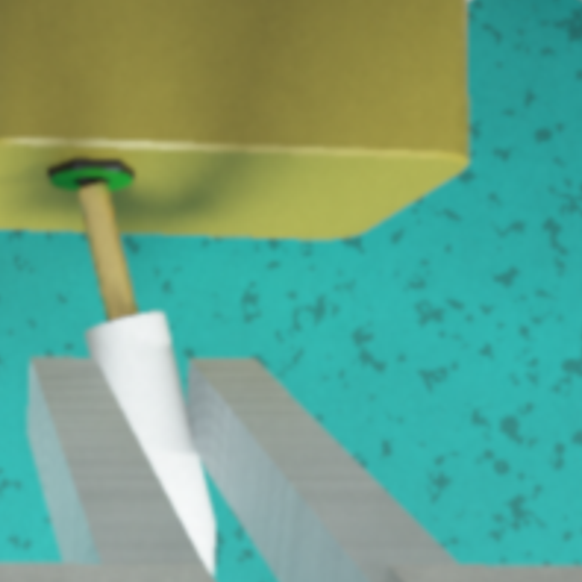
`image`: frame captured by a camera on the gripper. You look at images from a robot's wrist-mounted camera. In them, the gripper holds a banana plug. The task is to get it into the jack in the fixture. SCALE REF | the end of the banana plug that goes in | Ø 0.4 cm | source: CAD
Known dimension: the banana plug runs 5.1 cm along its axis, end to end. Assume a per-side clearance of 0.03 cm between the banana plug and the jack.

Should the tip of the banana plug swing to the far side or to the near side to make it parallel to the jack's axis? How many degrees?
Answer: far side, 2°
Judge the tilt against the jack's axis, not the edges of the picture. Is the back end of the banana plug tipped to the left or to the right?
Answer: right
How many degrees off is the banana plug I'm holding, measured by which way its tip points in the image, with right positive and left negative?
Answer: -14°
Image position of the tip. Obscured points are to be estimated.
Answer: [90, 184]
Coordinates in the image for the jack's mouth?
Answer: [91, 180]
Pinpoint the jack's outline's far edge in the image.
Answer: [91, 186]
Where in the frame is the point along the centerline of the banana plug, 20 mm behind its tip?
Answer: [127, 339]
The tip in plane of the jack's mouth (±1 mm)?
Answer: yes
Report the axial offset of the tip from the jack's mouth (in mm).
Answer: 0.5 mm
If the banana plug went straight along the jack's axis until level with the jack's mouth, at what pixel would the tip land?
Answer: [90, 180]
